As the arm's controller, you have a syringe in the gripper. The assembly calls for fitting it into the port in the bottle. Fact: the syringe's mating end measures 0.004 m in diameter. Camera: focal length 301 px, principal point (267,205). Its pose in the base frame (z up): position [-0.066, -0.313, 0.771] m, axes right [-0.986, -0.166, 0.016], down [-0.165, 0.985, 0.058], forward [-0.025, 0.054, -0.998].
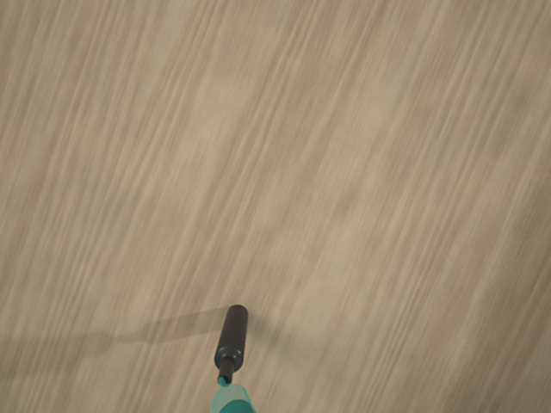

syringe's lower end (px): (221,379)
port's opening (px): (224,380)
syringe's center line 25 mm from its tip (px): (231,408)
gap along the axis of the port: 4.3 mm
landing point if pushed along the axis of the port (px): (222,375)
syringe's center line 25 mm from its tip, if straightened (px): (214,411)

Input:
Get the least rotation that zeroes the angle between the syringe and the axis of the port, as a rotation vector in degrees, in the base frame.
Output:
[-4, 20, 0]

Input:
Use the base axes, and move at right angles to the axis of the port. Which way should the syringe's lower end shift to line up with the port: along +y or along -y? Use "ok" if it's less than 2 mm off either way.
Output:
+y

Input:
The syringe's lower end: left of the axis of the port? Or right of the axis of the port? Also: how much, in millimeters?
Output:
left, 2.2 mm

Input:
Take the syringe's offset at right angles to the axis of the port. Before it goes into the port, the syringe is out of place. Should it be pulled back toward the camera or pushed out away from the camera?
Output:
Pushed out

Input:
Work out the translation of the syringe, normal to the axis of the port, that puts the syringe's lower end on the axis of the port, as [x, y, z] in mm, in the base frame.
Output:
[-2.1, 2.7, 0.0]

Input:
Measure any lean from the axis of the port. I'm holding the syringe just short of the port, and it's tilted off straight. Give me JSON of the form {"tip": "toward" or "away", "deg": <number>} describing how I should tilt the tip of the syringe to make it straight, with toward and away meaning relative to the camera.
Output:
{"tip": "toward", "deg": 4.9}

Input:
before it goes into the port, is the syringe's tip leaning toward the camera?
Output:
no
